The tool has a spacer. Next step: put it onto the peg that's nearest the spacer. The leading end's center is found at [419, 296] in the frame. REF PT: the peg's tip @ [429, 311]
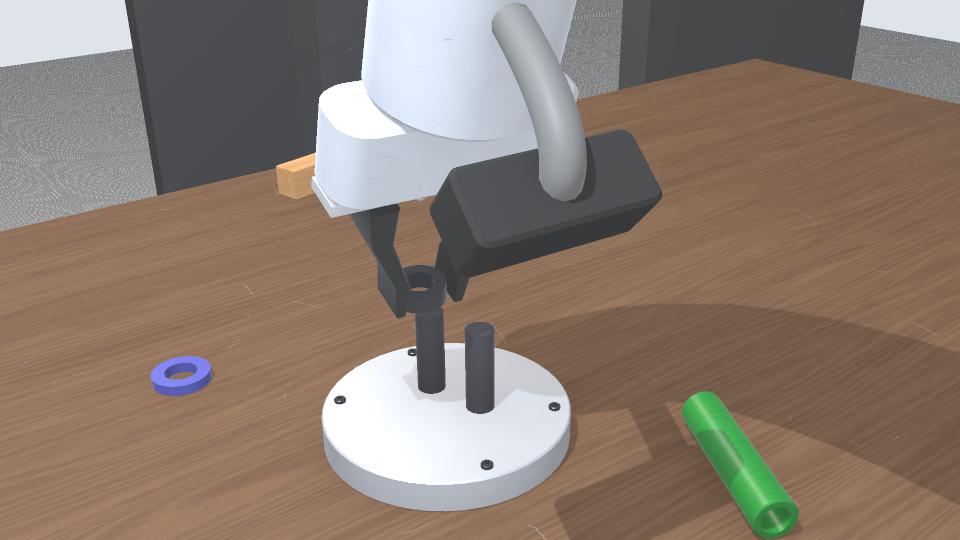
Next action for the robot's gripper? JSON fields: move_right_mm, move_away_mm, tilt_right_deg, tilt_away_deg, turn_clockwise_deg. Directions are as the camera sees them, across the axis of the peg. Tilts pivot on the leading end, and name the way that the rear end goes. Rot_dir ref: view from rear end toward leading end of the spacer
{"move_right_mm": 4.1, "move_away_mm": 2.5, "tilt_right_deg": 0, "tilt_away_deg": 12, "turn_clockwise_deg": 0}
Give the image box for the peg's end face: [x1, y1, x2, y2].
[414, 304, 443, 318]
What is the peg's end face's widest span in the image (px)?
29 px
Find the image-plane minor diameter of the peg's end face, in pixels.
14 px
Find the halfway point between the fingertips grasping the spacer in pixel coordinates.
[420, 293]
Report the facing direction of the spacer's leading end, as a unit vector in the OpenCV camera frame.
[-0.01, 0.79, 0.61]
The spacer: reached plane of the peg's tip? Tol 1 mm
No
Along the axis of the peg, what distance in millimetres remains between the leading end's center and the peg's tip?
9.0 mm
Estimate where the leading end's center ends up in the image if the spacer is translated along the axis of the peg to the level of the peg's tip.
[420, 314]
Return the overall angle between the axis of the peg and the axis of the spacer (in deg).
12 deg
